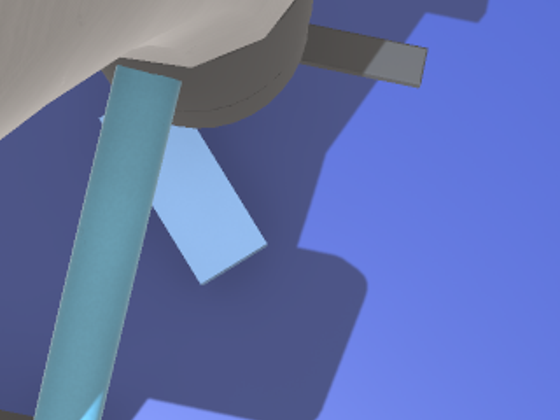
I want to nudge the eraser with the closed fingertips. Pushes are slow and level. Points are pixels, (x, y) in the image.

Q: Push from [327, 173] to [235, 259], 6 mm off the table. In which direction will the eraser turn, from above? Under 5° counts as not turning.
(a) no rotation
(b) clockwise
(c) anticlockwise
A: b
